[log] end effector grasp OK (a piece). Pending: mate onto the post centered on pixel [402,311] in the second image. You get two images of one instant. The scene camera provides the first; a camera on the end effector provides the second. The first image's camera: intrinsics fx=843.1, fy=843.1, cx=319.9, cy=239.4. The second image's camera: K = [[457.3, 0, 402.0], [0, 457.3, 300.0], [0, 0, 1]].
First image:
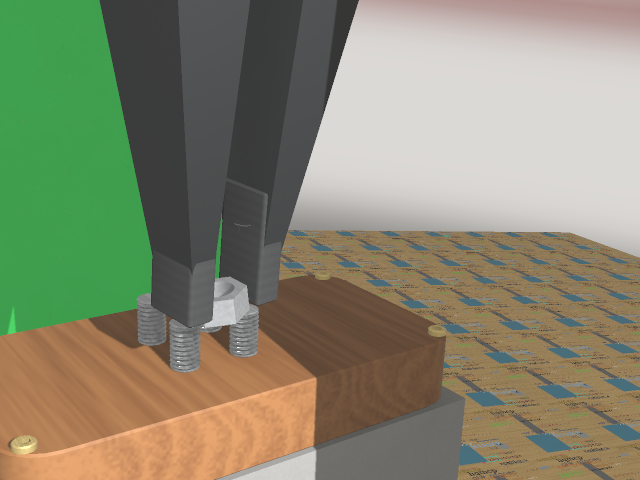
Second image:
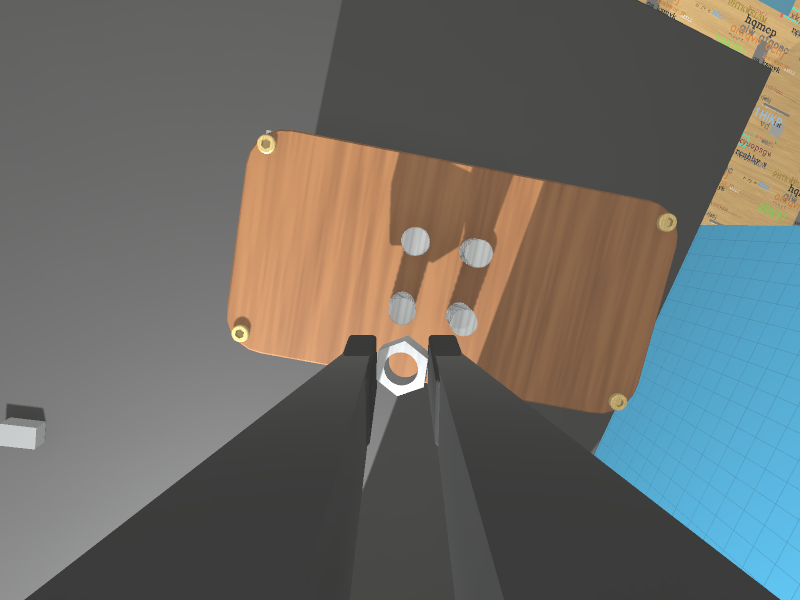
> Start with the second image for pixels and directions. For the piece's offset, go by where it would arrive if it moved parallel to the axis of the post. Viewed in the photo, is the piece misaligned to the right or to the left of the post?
Right

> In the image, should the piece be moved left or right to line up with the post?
Left

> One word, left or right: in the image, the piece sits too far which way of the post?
right

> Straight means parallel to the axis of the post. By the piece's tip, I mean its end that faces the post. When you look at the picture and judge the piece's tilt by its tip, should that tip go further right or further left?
The tip should go further left.

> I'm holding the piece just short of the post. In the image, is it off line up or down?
down

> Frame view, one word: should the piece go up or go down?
up
